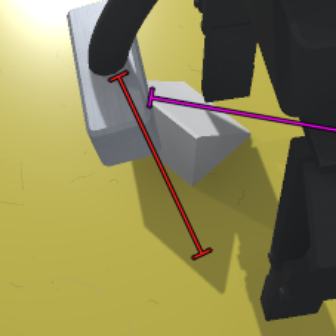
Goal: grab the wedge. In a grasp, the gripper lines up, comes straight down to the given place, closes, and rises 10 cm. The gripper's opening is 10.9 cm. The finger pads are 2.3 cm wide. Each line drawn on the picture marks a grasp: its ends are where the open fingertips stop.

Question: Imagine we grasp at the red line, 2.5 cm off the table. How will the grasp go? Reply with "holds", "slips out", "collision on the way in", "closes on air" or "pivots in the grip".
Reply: slips out
